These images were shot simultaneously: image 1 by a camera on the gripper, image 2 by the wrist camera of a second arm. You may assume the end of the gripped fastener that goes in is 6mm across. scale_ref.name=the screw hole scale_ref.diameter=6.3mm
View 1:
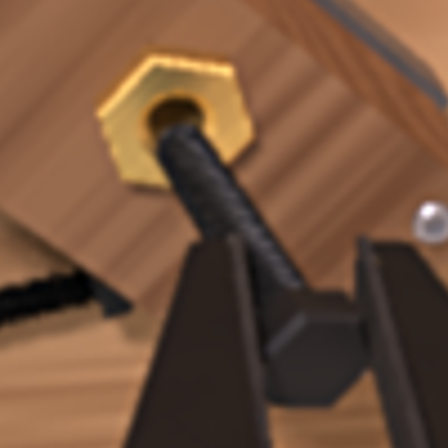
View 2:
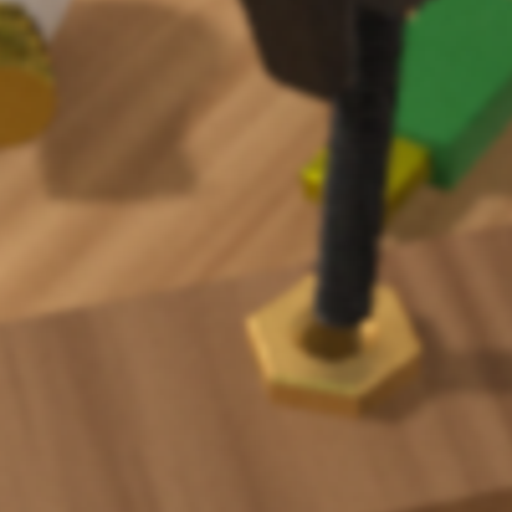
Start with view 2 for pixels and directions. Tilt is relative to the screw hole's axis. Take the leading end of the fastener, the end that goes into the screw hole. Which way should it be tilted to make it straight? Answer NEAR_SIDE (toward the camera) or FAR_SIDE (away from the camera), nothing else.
FAR_SIDE

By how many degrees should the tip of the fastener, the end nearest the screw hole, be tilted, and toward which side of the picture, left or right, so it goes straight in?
5° to the right

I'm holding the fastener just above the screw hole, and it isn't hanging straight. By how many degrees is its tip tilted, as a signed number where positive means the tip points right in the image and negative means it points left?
-5°
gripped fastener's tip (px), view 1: (181, 148)
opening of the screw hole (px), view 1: (177, 127)
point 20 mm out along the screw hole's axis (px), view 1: (205, 229)
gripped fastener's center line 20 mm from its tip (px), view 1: (246, 251)
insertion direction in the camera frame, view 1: [-0.09, -0.41, 0.91]
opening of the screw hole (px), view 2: (333, 330)
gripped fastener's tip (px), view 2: (342, 312)
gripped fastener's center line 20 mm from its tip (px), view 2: (362, 123)
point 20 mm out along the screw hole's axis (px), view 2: (331, 163)
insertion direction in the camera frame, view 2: [0.00, 0.70, 0.72]
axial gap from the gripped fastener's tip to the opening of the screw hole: 3 mm
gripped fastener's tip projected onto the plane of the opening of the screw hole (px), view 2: (342, 334)
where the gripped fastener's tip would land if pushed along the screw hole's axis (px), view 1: (177, 135)

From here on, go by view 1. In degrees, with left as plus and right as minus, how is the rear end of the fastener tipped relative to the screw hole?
-9°

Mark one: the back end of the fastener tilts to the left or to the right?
right
